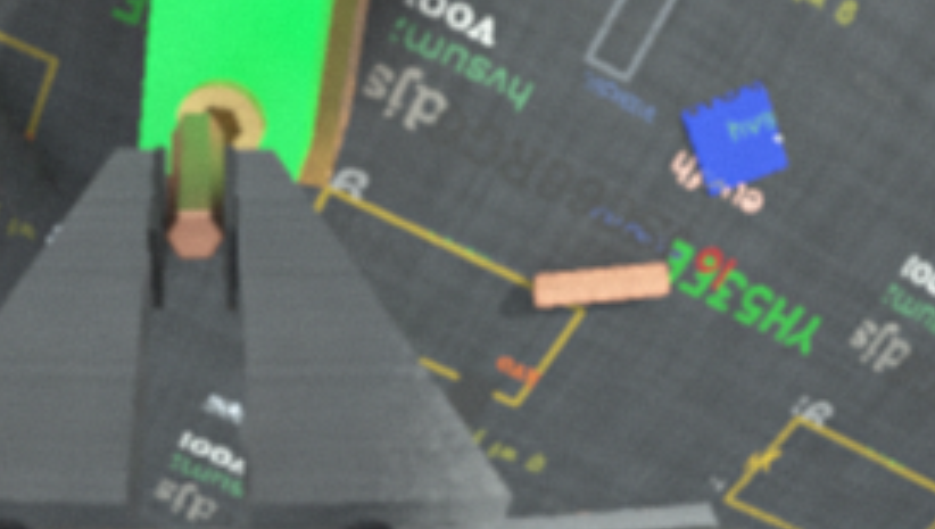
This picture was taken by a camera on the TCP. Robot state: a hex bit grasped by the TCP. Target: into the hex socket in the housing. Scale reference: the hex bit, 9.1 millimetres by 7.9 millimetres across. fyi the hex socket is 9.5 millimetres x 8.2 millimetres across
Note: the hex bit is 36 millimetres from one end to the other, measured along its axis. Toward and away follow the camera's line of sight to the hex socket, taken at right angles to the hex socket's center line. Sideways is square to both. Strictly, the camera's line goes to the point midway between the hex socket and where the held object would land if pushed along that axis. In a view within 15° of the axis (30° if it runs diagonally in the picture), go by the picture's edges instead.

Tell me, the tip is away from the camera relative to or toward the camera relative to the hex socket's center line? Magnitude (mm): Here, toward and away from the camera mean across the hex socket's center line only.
Toward, 1.8 mm

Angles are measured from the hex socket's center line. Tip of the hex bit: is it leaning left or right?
Left.
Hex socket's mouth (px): (218, 127)
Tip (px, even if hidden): (197, 131)
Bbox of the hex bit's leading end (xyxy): [176, 114, 218, 149]
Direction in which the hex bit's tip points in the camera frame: [0.00, -0.49, 0.87]
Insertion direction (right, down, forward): [0.23, -0.45, 0.86]
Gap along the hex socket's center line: 9.6 mm
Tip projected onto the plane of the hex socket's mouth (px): (209, 112)
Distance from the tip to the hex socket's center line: 3.4 mm
